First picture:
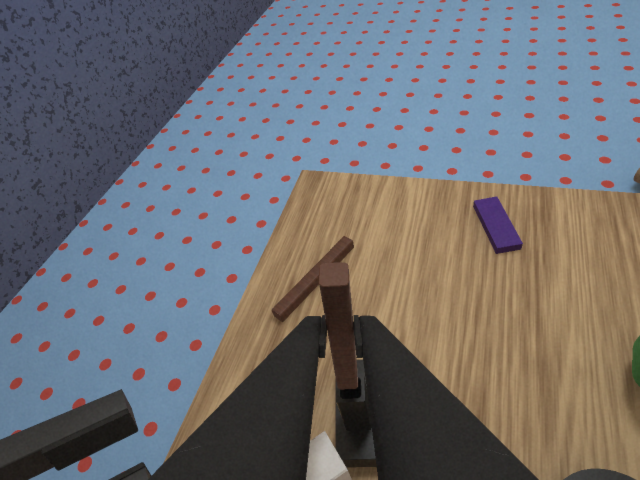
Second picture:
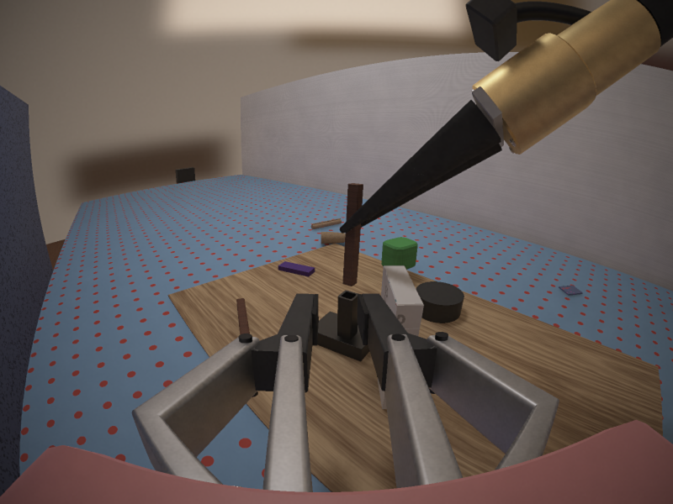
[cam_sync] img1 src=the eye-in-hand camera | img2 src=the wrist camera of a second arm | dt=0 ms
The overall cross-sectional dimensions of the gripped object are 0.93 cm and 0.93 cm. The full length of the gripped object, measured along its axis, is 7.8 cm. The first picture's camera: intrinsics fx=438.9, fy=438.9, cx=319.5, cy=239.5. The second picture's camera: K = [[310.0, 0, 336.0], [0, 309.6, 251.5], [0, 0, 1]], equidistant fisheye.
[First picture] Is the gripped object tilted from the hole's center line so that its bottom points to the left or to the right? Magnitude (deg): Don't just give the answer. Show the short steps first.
Bottom at [347, 379]
50 mm back along its center line: [339, 320]
If it were straight, that would be at [331, 321]
The difference has a component of 8.4 px to the right
At about 2.78 px/mm, that's 8.4 / 2.78 = 3.0 mm
Its rear end leans asin(3.0 / 50) = 3° that way, so its bottom points to the left
Answer: Left, 3 degrees
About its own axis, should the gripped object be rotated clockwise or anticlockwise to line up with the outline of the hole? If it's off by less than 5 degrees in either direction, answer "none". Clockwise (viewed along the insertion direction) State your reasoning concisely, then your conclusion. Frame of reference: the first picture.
Across its bottom, its midline runs from [337, 379] to [357, 379]
Matched to the hole, that would run from [337, 379] to [357, 379]
So it's rolled about 0°
Answer: none
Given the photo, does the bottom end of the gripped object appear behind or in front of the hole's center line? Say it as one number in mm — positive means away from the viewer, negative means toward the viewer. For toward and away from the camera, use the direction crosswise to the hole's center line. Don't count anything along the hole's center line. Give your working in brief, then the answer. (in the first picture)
The first picture: bottom at [347, 379], hole at [350, 387]
The second picture: bottom at [349, 283], hole at [348, 295]
Let g be the gap along the axis, d the offset away from the first picture's camera, and s the offset to the right in the first picture
s ≈ -0.2 mm
In the first picture it looks 3.7 mm out along the axis: 0.4 g + 0.92 d = 3.7
In the second picture it looks 9.3 mm out along the axis: 0.87 g + 0.12 d + 0.47 s = 9.3
Solving: g = 10.9 mm, d = -0.7 mm
Answer: -0.7
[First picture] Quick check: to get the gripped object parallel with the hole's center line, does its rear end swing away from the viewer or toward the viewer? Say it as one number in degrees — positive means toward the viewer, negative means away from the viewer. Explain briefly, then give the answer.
If it were straight, the gripped object would be seen about 24° from end-on
It's seen about 24° from end-on
Its rear end leans 24 - 24 = 0°
Answer: 0
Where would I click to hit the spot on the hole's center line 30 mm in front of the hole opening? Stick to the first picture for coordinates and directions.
[342, 358]
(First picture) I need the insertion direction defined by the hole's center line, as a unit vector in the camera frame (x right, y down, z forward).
[0.16, 0.65, 0.74]
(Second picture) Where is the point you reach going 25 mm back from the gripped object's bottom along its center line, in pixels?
[351, 253]
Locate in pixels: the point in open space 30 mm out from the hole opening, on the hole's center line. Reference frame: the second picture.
[349, 261]
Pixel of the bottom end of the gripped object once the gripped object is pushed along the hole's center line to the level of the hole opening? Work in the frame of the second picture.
[349, 295]
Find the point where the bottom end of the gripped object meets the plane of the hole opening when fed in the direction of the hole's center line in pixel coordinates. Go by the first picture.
[350, 389]
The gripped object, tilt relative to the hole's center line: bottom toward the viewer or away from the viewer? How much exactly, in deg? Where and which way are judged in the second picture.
Toward, 3 degrees
